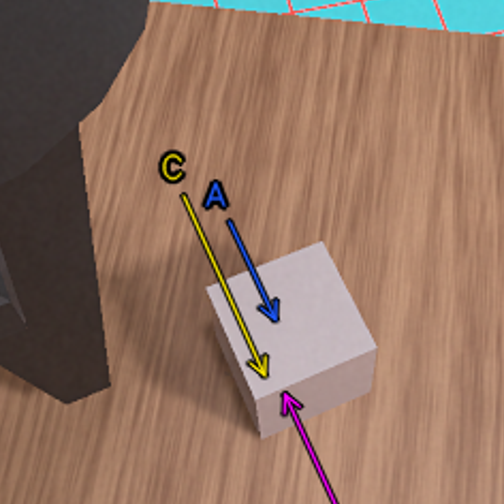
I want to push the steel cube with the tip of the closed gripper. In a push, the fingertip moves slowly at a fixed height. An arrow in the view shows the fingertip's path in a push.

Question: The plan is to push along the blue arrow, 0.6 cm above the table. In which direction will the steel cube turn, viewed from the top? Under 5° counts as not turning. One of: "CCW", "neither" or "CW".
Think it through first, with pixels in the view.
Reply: The push goes from [229, 221] to [275, 319].
In the view, it goes mostly down.
The center of mass is at [291, 341]. Projected to the push's height, it's at [291, 353].
The push's line passes through the center of mass.
Pushing down, through the center of mass, slides it with almost no turn.
Answer: neither
